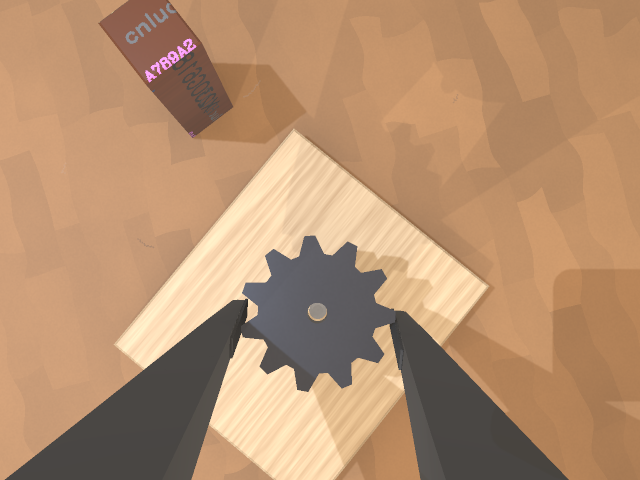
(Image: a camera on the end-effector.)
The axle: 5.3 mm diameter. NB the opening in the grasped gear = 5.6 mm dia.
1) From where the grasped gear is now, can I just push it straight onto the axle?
Yes. It's lined up and straight, so guide it straight on.
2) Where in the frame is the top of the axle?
(317, 310)
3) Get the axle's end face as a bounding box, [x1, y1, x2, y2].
[312, 305, 323, 315]
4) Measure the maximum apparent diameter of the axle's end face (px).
11
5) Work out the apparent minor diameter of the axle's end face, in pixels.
11
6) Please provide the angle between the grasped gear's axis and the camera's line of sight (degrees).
2
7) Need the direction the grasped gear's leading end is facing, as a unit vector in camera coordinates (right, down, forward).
[0.00, 0.08, 1.00]
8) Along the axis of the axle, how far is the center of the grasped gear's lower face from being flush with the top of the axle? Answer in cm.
Unclear when looking along the axis: about 0 to 1.9 cm. A look from the side would help.
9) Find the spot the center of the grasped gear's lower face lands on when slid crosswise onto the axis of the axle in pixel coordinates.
(317, 311)
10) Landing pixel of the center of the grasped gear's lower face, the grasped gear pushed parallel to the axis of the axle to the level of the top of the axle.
(317, 310)
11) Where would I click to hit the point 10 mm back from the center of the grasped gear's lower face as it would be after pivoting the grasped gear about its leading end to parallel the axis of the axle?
(317, 312)
